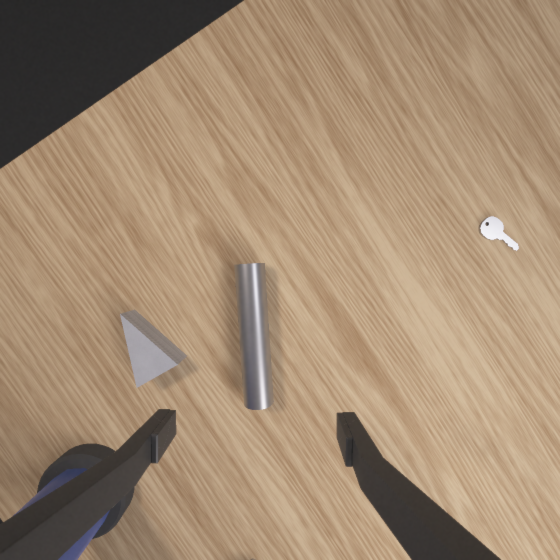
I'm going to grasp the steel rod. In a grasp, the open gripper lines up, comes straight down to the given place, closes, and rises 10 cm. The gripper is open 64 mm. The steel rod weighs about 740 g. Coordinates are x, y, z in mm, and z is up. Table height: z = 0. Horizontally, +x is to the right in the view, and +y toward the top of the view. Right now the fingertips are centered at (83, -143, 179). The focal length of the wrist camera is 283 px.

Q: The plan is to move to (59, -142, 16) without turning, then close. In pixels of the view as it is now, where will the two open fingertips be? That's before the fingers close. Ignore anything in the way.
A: (215, 329) and (281, 330)

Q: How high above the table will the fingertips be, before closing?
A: 16 mm

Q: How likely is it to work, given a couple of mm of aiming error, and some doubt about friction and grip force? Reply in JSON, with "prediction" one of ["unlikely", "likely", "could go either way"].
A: {"prediction": "could go either way"}
